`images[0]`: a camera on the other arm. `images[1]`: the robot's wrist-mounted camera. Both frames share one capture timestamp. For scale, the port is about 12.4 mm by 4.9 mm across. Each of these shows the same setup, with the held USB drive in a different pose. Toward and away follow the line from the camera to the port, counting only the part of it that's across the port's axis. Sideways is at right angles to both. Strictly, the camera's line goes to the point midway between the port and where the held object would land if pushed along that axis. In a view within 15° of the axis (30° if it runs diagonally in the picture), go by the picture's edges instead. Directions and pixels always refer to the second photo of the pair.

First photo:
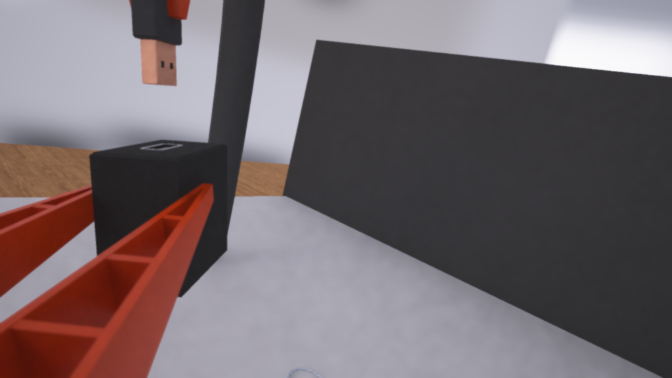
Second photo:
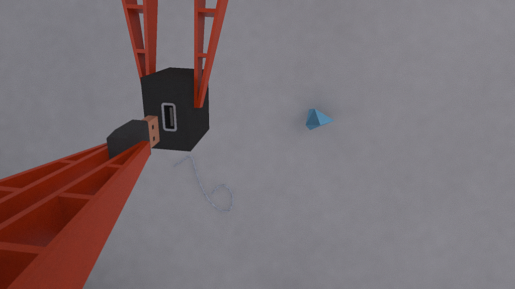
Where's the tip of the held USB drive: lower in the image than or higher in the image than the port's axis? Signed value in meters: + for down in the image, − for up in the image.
0.000
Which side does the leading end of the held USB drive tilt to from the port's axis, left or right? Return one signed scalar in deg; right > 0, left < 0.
0
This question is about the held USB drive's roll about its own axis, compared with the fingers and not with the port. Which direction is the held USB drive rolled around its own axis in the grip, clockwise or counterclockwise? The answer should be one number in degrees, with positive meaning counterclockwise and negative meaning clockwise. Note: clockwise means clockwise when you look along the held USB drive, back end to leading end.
0
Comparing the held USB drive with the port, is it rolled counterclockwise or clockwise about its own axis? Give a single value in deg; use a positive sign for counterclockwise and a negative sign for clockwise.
0
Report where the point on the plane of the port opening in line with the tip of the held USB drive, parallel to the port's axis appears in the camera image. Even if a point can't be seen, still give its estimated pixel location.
(169, 117)

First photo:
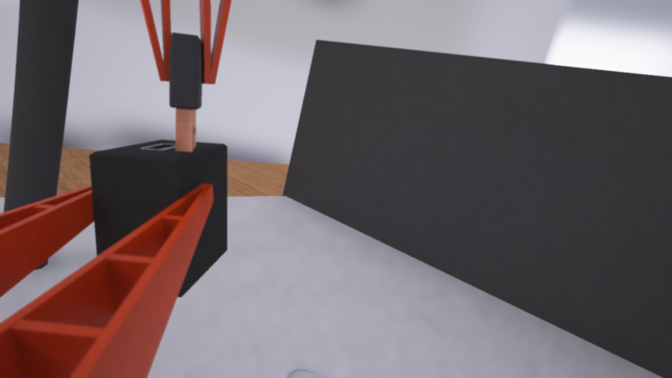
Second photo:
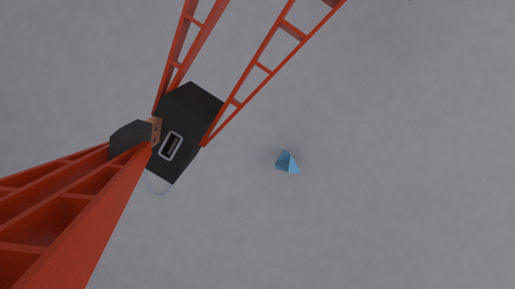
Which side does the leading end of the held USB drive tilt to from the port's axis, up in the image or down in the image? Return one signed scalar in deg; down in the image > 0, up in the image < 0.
2
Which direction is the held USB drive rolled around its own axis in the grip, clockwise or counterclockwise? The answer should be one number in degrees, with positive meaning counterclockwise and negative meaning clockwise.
-11
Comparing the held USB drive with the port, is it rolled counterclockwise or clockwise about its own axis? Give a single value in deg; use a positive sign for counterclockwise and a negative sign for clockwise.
19
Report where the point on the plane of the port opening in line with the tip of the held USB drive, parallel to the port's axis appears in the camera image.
(156, 129)

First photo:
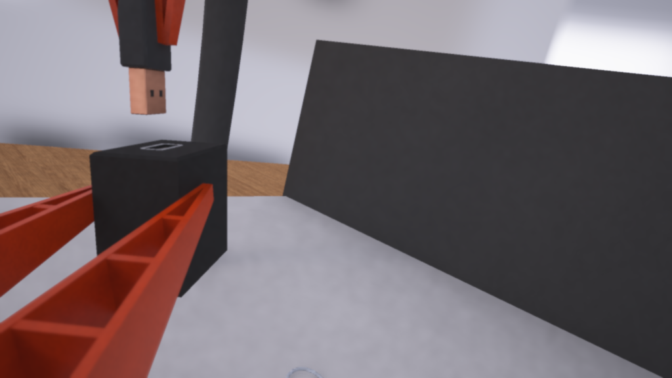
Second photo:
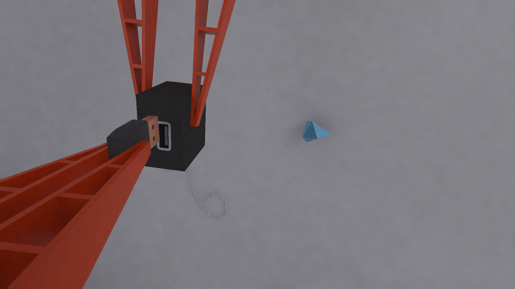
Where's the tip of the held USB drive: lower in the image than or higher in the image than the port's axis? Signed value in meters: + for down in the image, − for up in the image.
-0.007
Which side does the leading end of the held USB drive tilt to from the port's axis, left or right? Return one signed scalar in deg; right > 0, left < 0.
0
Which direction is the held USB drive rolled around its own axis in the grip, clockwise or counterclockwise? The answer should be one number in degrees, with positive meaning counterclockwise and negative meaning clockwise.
0
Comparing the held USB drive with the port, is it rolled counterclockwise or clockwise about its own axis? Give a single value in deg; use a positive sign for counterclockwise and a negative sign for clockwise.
3
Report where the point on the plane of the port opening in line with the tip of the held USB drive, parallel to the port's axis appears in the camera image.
(163, 122)

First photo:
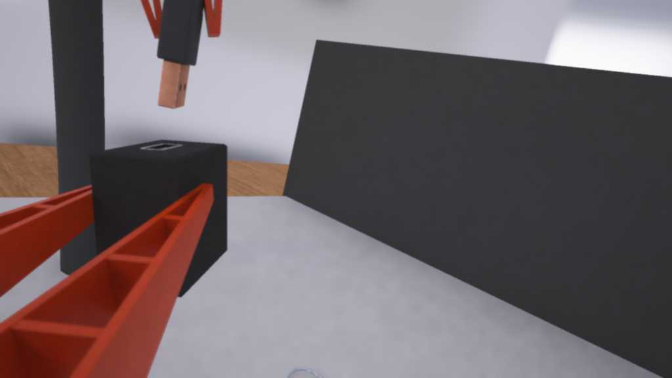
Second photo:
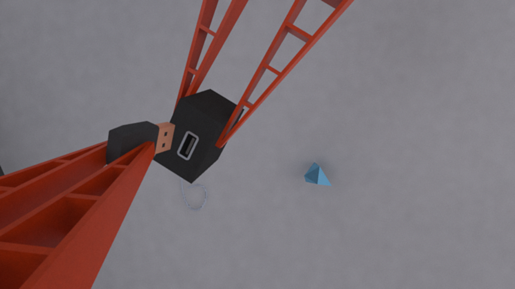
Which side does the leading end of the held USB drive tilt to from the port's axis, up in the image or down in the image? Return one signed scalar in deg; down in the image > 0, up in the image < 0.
8
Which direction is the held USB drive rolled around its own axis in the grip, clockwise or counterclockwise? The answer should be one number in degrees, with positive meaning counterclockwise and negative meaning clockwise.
-14
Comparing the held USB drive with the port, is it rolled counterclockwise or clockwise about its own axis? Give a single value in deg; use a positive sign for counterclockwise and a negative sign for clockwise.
13
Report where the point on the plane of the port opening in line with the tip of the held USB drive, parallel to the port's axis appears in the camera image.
(182, 128)

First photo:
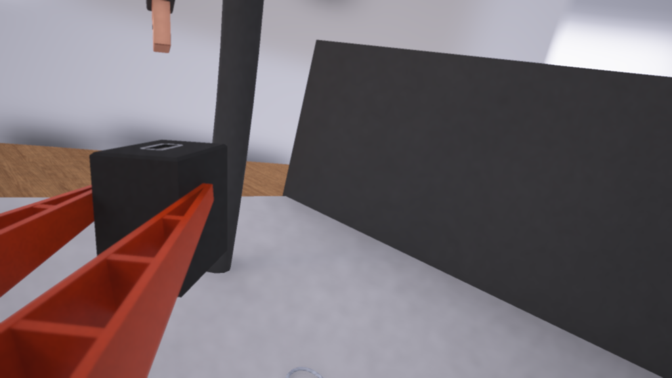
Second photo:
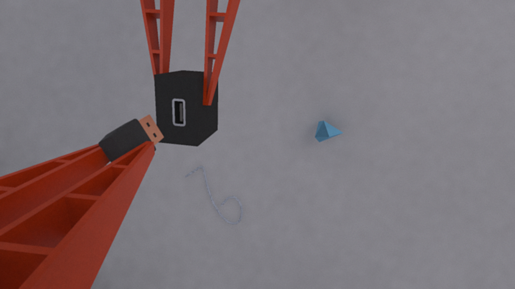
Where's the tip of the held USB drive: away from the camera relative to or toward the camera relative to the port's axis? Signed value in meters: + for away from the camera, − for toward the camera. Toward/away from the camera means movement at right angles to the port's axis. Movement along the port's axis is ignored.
0.001
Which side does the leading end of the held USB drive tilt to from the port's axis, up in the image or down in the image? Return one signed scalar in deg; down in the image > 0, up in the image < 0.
-6
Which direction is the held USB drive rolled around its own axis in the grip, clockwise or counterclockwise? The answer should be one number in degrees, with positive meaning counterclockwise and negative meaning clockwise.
29
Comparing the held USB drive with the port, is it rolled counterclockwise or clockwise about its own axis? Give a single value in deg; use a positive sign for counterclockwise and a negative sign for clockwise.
29
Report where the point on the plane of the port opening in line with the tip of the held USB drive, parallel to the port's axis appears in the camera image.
(178, 115)

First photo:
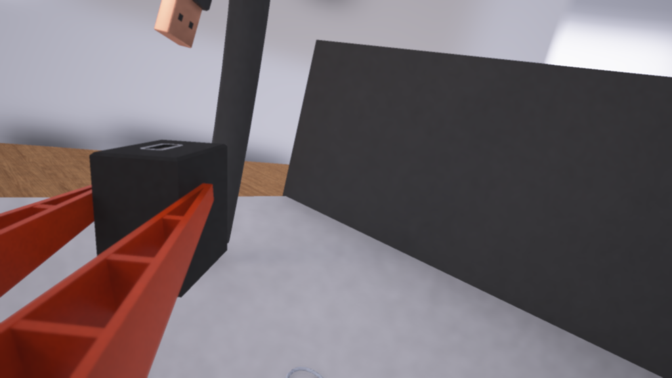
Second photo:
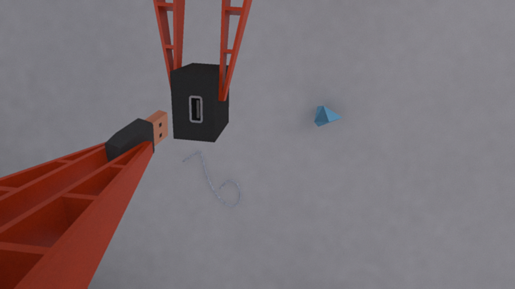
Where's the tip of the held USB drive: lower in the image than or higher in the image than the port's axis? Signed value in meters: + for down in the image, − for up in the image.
-0.002
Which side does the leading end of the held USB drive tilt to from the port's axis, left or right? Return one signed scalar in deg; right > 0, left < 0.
13
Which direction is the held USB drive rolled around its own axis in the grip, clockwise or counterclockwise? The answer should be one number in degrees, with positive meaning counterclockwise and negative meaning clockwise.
-8
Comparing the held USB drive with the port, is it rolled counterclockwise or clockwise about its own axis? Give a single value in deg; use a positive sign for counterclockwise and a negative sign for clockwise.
-8
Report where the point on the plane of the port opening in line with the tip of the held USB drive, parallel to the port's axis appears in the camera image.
(186, 105)
